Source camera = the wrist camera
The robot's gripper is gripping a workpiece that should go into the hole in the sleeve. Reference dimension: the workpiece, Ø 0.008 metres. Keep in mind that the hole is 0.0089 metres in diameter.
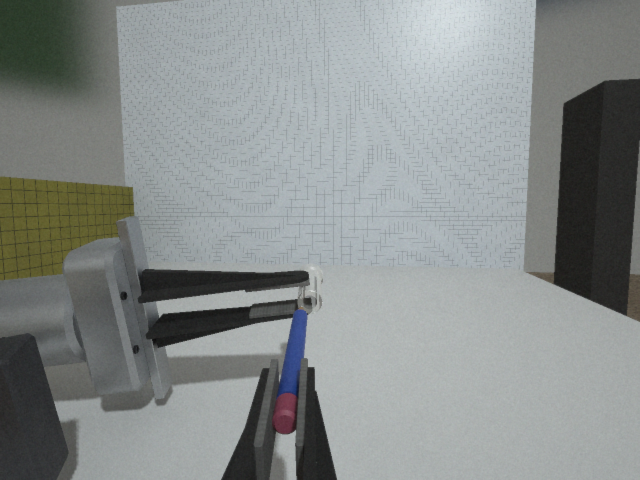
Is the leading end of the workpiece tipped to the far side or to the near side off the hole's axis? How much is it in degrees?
5.3° to the far side
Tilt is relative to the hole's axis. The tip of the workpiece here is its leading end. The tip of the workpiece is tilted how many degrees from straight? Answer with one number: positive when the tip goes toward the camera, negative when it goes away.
-5.3°
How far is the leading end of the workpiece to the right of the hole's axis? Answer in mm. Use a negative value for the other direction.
-4.6
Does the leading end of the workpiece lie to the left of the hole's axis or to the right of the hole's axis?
left
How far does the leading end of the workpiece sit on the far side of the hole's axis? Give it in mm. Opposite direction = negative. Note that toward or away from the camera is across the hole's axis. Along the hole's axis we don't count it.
2.5
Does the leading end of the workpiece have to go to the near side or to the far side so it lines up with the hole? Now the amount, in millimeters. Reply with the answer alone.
2.5 mm to the near side
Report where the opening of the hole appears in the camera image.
(309, 302)
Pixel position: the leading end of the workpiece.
(301, 306)
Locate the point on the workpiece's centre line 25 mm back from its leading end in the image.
(299, 321)
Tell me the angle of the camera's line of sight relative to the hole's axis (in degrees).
22.8
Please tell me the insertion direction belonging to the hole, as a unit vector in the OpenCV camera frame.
[-0.01, -0.23, 0.97]
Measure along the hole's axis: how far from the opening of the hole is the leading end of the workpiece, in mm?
0.6 mm
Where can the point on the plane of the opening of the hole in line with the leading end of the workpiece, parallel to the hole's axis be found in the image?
(301, 305)
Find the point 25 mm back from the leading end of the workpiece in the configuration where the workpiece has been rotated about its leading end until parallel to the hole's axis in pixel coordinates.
(300, 325)
